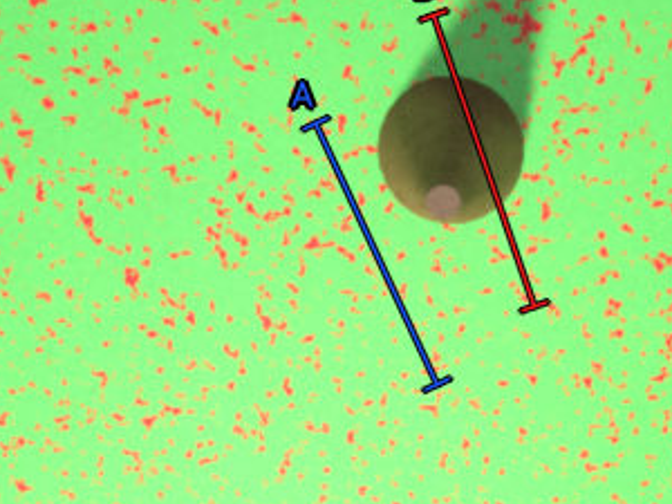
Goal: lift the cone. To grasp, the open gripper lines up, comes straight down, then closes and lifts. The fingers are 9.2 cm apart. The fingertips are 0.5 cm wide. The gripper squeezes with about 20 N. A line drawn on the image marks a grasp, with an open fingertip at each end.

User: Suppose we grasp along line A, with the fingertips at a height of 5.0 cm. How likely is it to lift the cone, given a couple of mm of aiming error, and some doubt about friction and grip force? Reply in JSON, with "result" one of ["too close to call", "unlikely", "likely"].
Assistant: {"result": "unlikely"}
